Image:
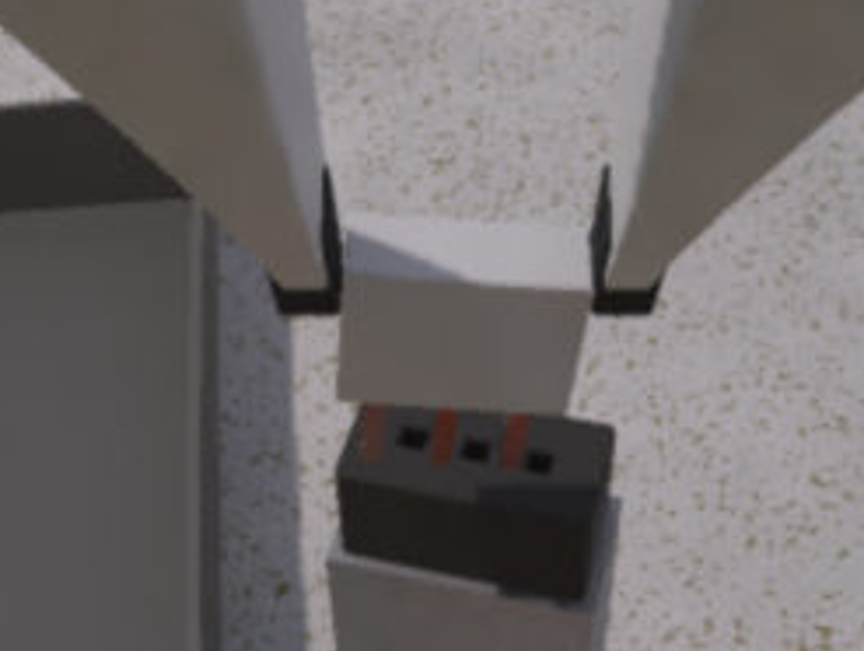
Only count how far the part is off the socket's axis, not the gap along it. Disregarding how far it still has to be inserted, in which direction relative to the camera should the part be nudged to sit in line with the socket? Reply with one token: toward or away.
away
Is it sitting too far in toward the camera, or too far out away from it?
Too far in toward the camera
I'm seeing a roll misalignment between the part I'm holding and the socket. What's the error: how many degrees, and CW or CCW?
15° CCW
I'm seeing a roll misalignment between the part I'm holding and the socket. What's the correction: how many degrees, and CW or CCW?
15° CW
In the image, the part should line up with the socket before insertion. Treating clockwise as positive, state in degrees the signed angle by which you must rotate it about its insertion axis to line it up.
+15°
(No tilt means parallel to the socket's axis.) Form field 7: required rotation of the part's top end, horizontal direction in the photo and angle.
Left, 6°
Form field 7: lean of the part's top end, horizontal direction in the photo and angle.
Right, 6°
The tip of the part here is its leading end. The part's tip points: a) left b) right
a
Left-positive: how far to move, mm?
-4.4 mm
